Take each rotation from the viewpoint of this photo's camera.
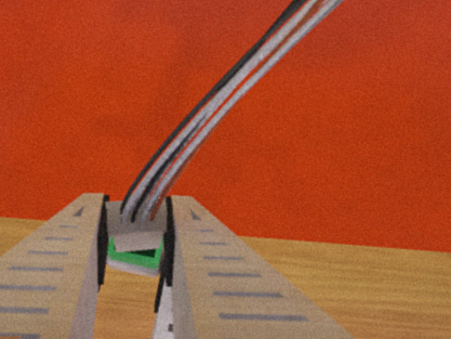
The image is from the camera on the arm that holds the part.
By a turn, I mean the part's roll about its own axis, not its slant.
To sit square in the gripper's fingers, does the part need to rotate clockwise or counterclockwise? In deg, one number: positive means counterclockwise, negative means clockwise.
-7.2

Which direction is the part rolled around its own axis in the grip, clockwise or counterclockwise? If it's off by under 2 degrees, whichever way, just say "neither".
counterclockwise
